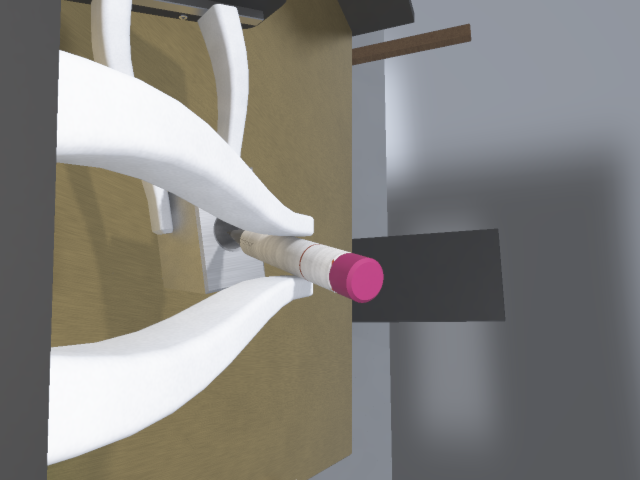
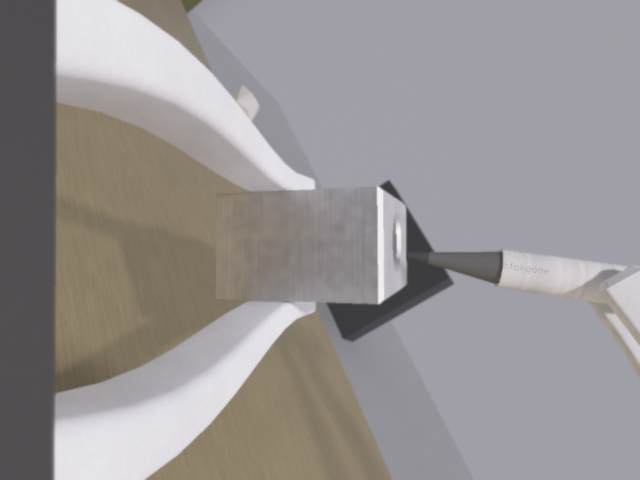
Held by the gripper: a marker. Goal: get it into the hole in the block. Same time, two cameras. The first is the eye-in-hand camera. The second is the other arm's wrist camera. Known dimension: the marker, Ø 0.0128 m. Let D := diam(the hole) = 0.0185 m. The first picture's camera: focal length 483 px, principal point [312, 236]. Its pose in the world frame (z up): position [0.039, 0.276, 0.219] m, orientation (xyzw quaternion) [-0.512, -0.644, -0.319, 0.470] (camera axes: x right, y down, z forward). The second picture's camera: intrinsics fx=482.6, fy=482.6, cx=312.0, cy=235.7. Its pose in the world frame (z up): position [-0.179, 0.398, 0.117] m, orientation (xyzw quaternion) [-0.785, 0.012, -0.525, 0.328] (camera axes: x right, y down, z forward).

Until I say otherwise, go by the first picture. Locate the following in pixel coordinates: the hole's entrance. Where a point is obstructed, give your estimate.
[233, 230]
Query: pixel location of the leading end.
[228, 232]
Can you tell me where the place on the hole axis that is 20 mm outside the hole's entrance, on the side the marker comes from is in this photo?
[255, 228]
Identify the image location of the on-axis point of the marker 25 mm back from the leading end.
[249, 239]
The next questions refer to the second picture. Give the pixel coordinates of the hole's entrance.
[396, 241]
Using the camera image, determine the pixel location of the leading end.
[405, 254]
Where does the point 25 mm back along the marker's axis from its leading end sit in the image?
[481, 265]
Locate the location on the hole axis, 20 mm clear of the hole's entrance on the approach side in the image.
[458, 241]
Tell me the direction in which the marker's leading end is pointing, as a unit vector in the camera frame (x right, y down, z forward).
[-0.98, -0.14, 0.16]
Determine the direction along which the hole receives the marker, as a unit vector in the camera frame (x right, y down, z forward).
[-0.95, 0.01, 0.30]
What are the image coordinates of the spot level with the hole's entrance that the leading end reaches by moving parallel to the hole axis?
[397, 254]
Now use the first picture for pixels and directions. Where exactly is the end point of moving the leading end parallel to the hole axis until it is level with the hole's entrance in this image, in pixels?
[225, 232]
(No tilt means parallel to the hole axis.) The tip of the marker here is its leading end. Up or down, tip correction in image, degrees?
Down 9°
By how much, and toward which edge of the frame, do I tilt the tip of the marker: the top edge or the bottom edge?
9° toward the bottom edge
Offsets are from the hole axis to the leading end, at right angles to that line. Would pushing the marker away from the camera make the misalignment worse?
No
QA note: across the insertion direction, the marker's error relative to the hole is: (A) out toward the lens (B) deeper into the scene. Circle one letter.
A
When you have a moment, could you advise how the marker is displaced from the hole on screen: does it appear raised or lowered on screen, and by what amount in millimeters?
Lowered, 0.9 mm
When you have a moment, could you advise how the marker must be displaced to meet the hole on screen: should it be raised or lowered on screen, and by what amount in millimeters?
Raised, 0.9 mm
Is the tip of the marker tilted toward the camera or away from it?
away
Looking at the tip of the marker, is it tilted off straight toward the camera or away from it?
Away
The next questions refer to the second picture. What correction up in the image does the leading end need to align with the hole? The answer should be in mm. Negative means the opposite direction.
+4.3
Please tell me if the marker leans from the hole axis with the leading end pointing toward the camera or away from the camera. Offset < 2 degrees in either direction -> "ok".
Toward
